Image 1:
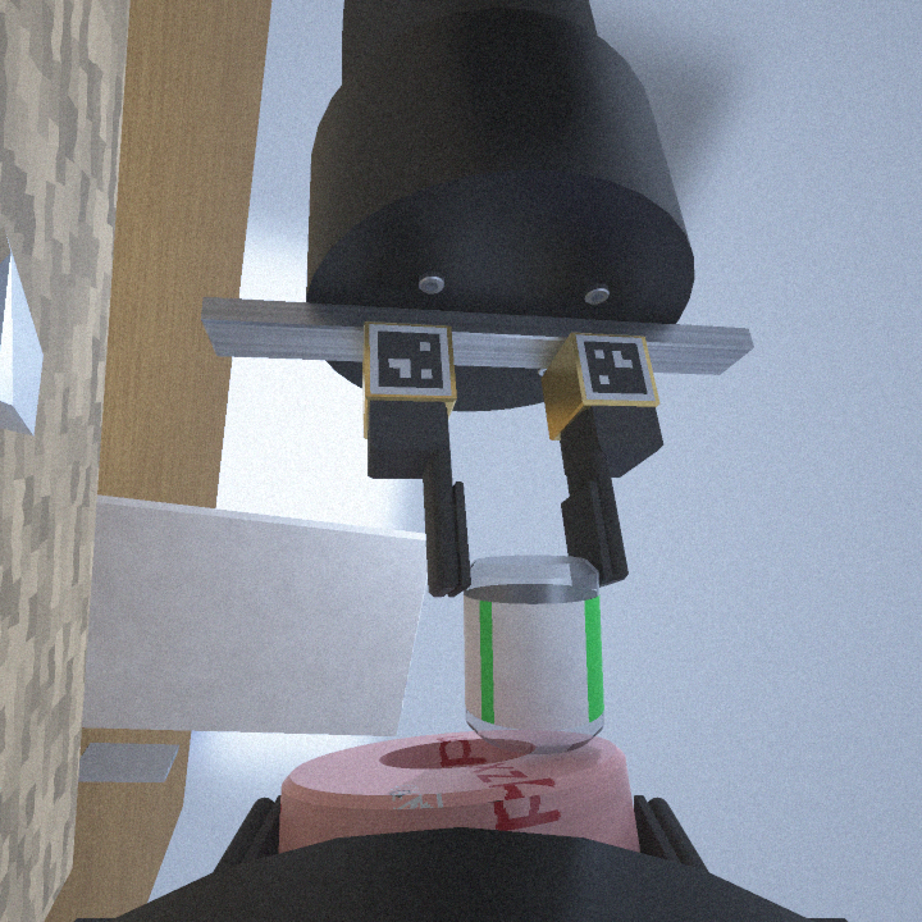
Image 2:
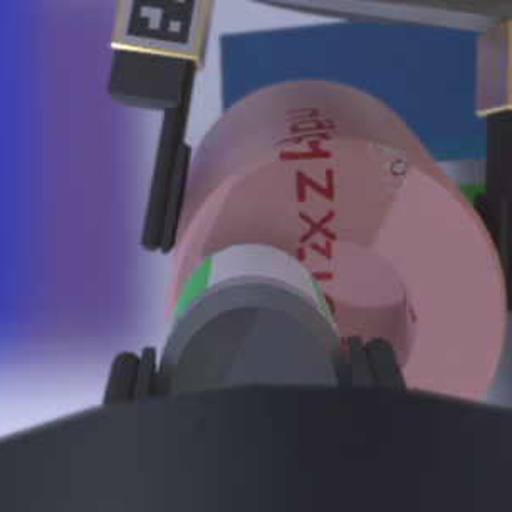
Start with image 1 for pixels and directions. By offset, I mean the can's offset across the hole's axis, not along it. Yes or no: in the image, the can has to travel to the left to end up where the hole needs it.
Yes
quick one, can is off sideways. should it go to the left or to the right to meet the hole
to the left
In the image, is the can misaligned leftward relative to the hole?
No
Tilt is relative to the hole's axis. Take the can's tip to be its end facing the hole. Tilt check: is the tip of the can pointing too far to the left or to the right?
left
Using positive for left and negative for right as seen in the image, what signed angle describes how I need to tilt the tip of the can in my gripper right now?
-4°
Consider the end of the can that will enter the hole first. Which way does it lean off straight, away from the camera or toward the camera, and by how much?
Away from the camera, 14°
